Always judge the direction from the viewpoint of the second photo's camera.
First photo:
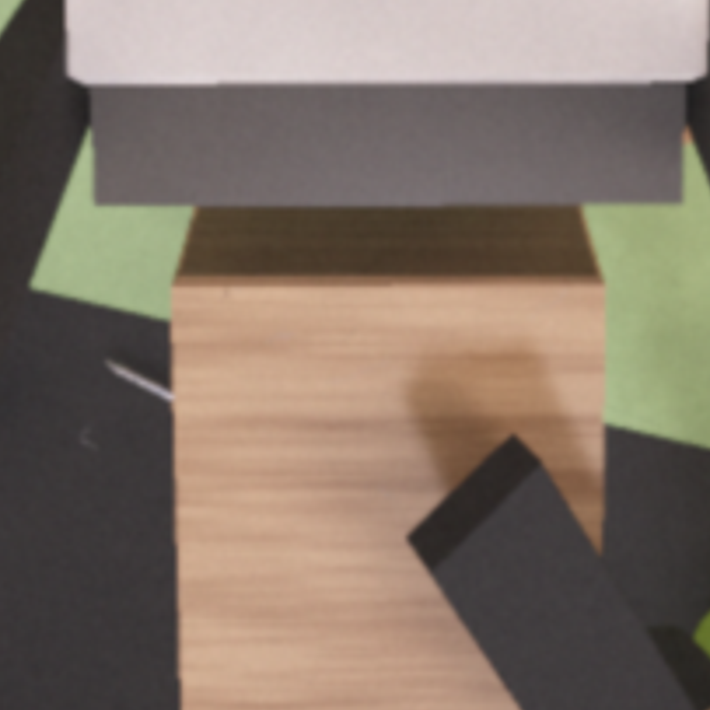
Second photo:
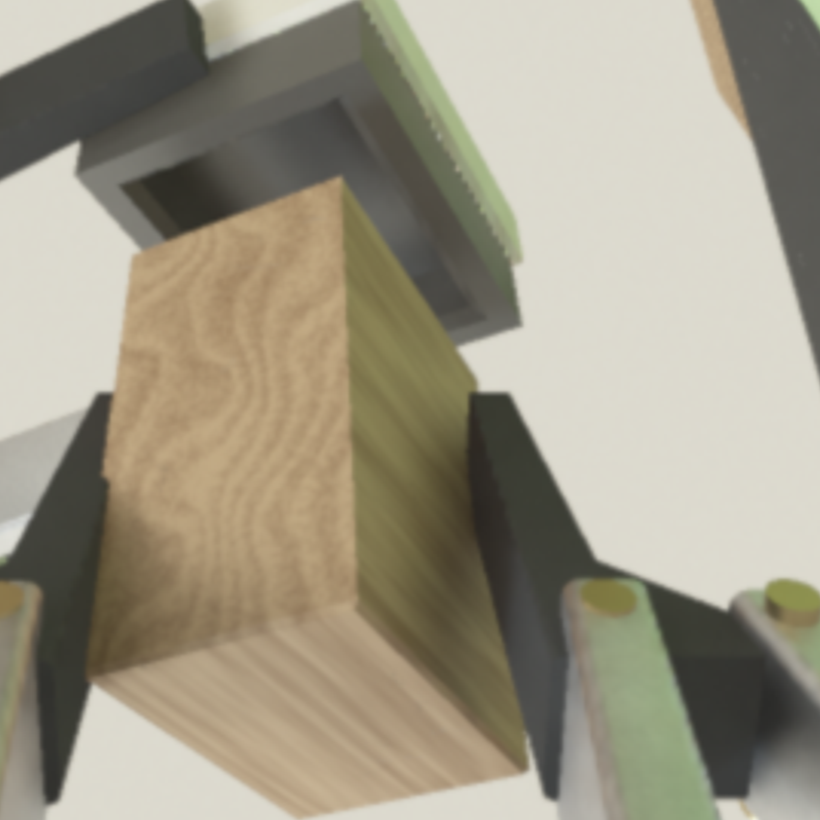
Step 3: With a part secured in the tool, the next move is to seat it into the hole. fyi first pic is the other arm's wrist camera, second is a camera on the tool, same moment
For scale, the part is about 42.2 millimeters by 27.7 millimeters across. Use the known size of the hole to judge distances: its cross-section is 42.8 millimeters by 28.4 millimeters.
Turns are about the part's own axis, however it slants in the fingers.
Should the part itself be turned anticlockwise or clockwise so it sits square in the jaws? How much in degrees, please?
clockwise, 27.4°
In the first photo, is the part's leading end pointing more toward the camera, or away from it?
toward
